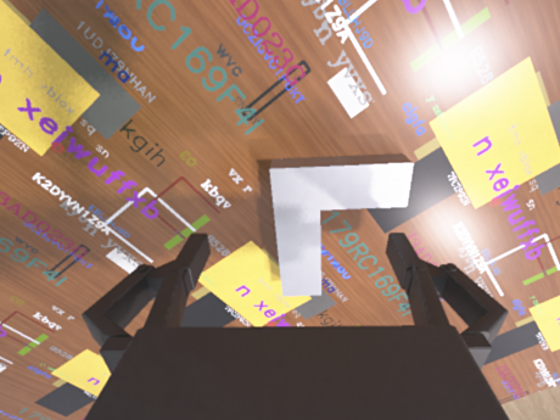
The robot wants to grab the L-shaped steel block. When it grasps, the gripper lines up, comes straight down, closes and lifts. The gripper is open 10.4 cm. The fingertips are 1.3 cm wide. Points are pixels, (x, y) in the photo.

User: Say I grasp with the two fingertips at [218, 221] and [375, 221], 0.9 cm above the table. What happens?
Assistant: It's held firmly, and lifts cleanly.
